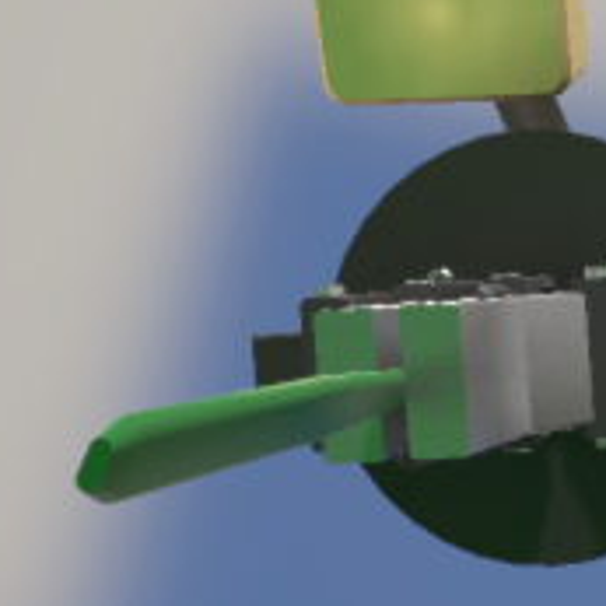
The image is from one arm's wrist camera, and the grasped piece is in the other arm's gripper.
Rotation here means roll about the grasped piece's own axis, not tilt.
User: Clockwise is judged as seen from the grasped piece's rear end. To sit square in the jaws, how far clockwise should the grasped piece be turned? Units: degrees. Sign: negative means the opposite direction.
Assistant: 30
